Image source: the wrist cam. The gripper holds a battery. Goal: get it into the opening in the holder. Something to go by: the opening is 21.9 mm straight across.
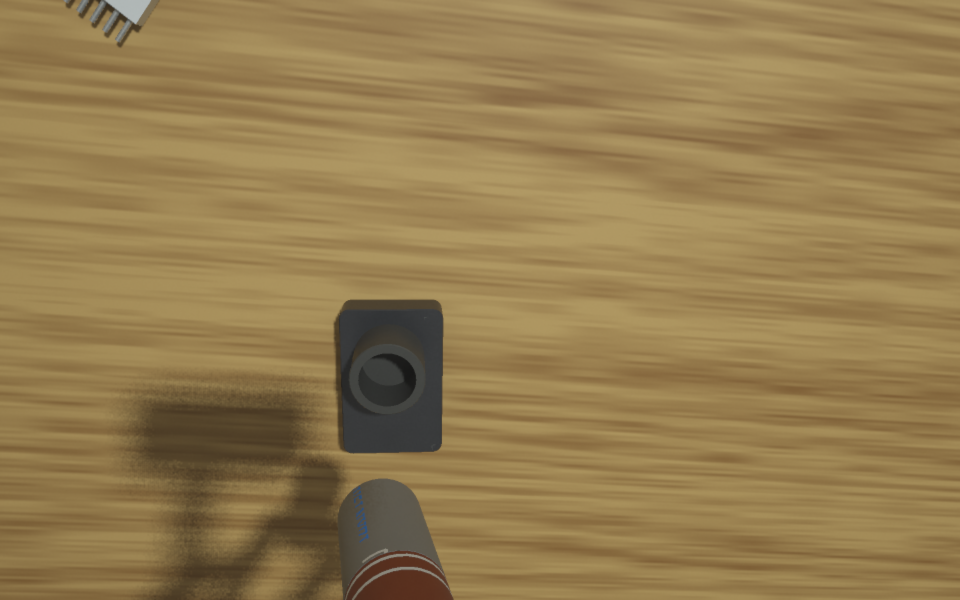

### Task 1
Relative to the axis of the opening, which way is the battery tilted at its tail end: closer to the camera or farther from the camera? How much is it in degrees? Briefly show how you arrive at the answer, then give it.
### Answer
If it were straight, the battery would be seen about 35° from end-on
It's seen about 26° from end-on
Its tail end leans 35 - 26 = 9° closer to the camera, so its tip points farther from the camera
So: 9° closer

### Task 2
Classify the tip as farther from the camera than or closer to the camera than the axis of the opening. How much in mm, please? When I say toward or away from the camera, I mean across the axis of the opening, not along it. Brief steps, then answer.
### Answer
Tip at (379,517), opening at (387,380)
Gap along the axis ≈ 87.4 mm
Pushed straight in, it lands at (389,379)
Its miss has a component of 0.5 px closer to the camera
Scale that way ≈ 2.43 px/mm
Offset = 0.5 / 2.43 = 0.2 mm
So: 0.2 mm closer

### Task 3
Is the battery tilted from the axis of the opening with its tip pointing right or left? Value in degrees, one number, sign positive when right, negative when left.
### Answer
-7

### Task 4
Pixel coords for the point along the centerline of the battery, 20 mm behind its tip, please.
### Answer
(388,557)

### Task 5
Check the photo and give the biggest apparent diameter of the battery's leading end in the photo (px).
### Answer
85

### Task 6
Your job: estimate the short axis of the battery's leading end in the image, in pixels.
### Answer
76

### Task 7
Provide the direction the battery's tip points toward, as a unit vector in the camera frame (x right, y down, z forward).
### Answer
[-0.23, -0.15, 0.96]
